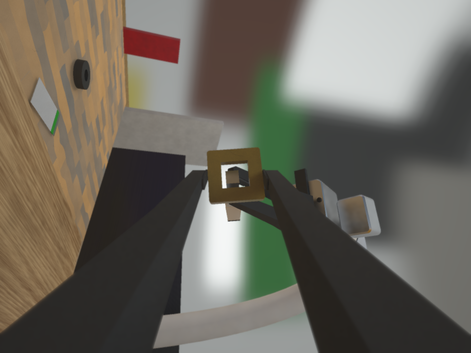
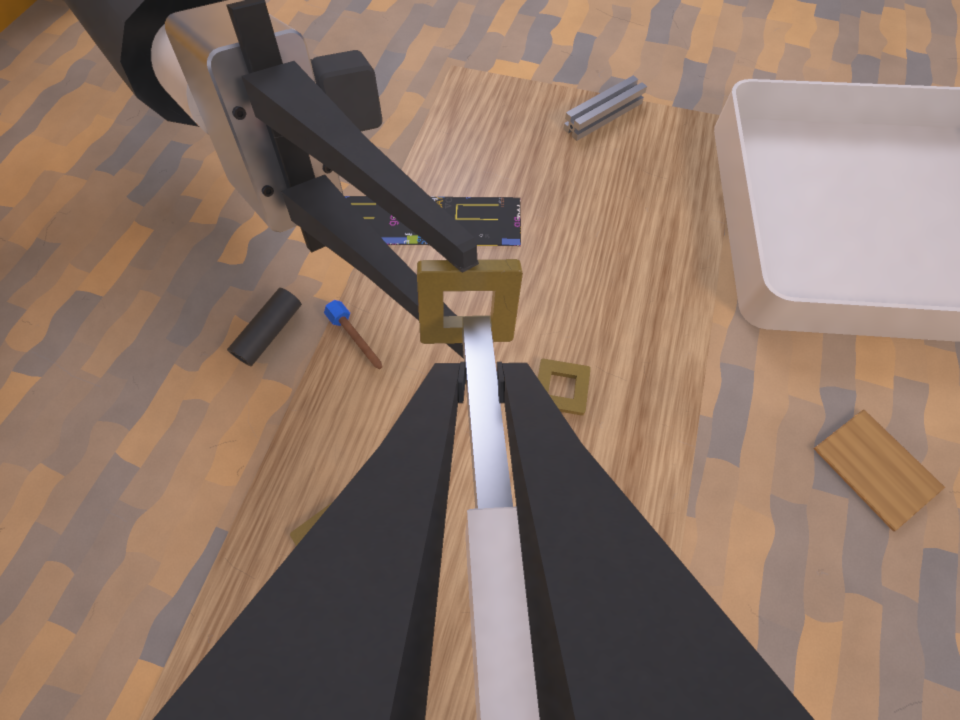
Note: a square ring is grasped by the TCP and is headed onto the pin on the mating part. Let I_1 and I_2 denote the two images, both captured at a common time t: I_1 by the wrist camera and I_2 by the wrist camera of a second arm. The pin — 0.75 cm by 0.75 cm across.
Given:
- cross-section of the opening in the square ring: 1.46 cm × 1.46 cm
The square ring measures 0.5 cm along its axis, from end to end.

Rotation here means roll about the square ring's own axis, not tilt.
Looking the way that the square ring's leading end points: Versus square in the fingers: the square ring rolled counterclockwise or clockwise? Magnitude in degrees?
4° counterclockwise
